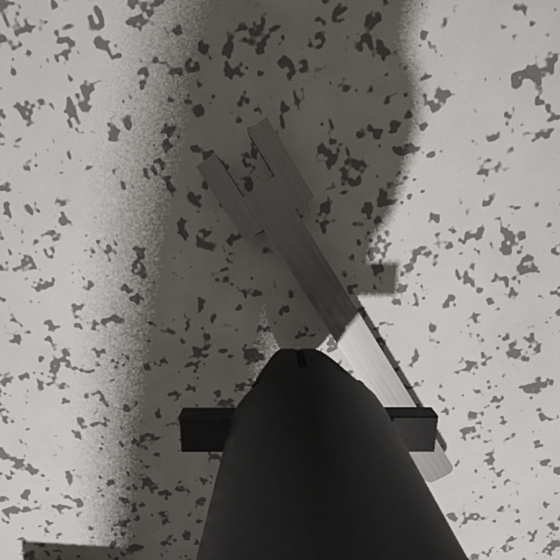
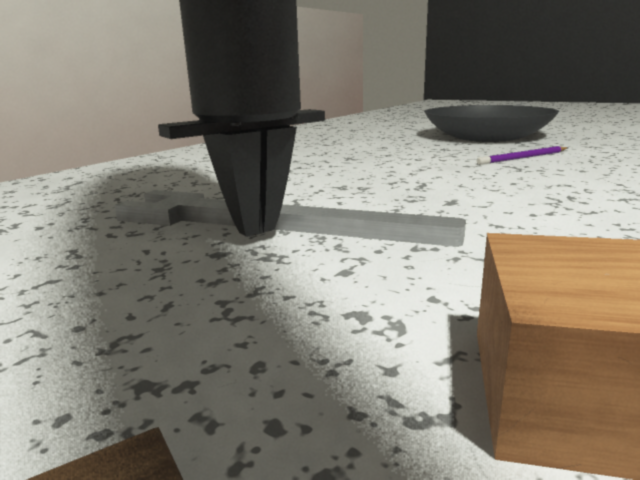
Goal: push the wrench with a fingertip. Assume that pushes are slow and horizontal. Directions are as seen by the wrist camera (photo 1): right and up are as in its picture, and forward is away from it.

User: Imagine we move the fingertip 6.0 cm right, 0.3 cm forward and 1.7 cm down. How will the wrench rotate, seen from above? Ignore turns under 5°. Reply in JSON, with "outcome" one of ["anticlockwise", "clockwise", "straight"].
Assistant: {"outcome": "anticlockwise"}

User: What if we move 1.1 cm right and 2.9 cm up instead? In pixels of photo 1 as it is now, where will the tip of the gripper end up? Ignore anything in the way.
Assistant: (317, 303)
